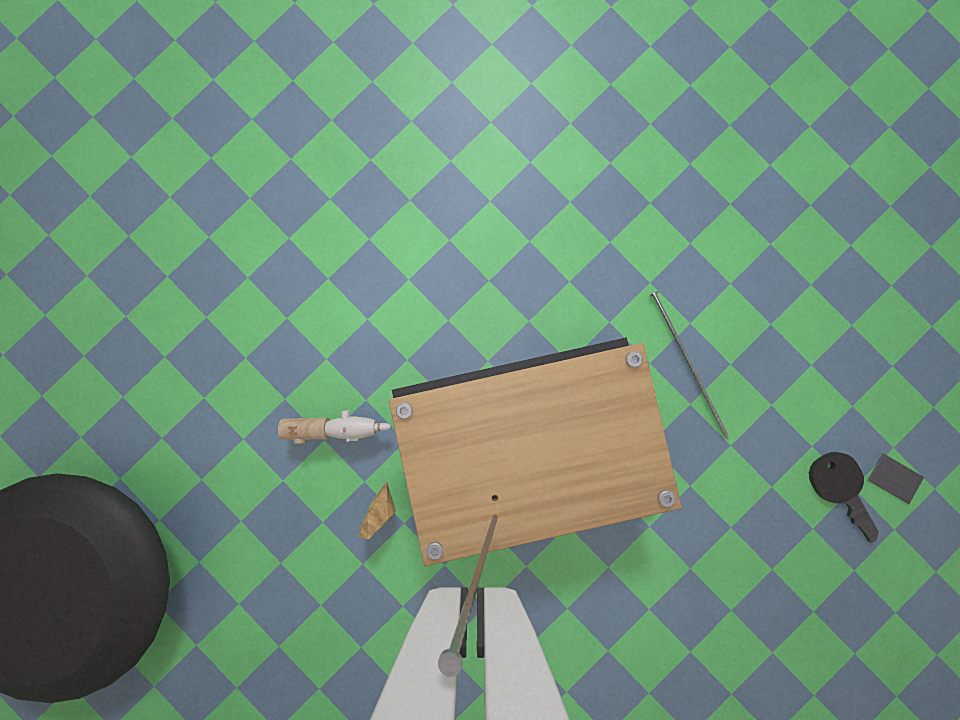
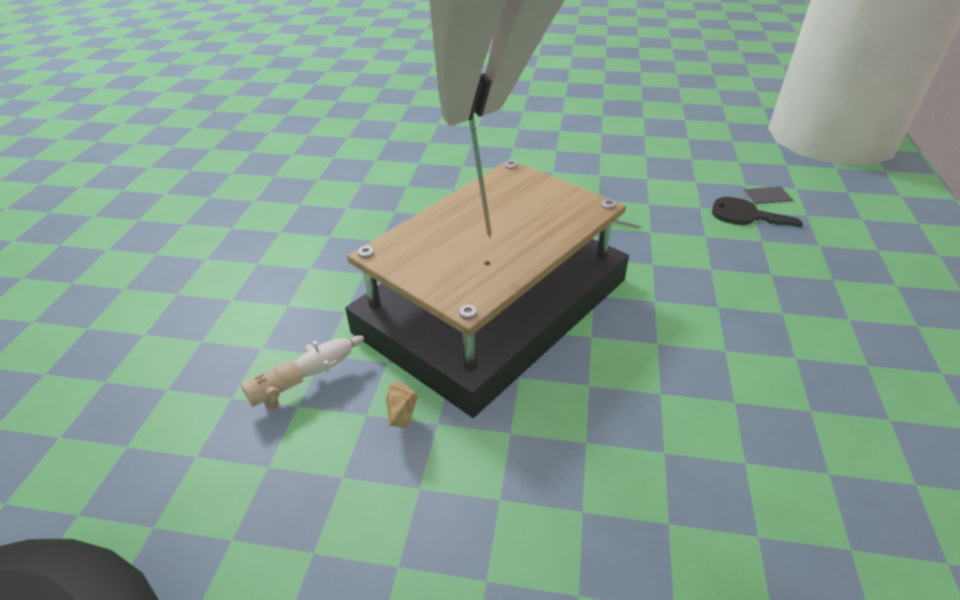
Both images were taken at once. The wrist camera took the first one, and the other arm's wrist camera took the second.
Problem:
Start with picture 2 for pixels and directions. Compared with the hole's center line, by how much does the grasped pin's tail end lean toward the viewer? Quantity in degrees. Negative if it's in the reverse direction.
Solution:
5

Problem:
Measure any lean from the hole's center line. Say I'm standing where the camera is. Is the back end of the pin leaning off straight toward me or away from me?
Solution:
Toward

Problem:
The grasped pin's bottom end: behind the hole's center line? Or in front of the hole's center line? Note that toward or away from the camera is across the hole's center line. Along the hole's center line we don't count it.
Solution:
in front

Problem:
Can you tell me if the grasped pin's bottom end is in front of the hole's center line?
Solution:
yes

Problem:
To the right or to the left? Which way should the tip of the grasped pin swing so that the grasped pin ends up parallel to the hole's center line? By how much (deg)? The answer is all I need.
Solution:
6° left

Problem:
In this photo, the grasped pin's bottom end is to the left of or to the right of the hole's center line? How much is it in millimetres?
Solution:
1 mm right

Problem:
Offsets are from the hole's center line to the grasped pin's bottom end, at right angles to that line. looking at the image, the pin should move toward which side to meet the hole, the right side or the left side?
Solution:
the left side

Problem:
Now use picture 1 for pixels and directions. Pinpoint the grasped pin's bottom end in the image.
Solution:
(495, 514)

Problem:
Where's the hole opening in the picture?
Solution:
(494, 498)

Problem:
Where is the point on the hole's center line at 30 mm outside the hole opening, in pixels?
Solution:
(498, 526)

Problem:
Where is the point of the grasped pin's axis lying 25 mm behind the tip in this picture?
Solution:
(487, 542)

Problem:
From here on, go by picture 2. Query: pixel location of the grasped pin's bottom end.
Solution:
(490, 238)

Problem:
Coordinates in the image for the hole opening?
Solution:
(487, 262)

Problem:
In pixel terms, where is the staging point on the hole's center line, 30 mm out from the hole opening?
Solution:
(486, 196)

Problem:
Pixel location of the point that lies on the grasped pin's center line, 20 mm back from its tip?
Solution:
(483, 195)

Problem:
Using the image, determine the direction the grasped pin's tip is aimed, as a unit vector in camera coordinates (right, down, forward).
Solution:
[0.13, 0.70, 0.71]

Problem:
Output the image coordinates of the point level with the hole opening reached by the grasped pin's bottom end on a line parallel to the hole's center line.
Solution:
(490, 265)

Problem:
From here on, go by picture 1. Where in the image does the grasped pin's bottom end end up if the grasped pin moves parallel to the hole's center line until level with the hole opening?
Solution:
(494, 503)
